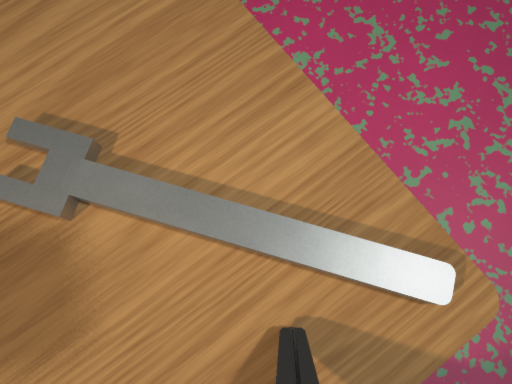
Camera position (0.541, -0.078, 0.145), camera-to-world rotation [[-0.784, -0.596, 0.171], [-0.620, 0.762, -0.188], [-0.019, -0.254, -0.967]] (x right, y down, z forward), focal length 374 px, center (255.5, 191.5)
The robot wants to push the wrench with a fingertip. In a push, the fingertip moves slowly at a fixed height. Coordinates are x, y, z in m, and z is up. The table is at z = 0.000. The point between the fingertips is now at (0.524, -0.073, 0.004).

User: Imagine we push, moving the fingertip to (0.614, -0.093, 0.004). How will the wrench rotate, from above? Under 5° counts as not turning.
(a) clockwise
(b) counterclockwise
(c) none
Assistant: c
